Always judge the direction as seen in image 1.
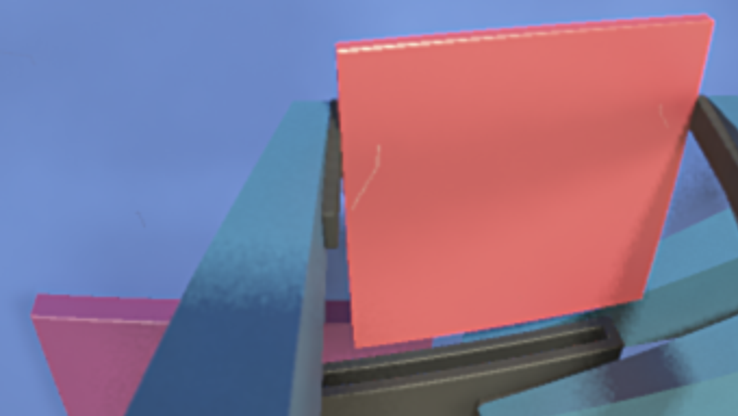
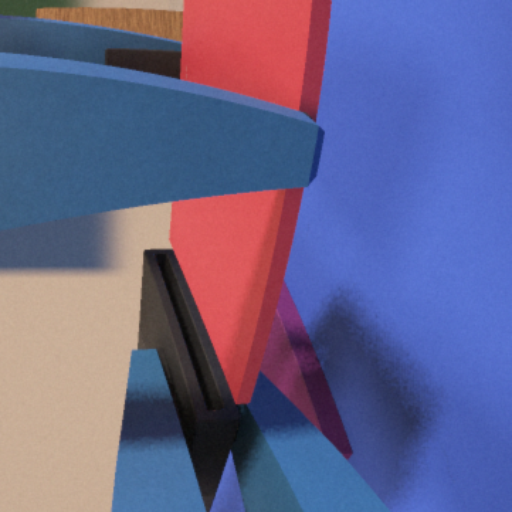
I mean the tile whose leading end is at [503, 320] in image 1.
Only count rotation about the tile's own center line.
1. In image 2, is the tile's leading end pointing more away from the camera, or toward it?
Away
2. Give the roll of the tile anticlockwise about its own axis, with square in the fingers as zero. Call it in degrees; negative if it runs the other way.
9.3
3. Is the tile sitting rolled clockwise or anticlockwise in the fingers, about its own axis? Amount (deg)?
Anticlockwise, 9.3°
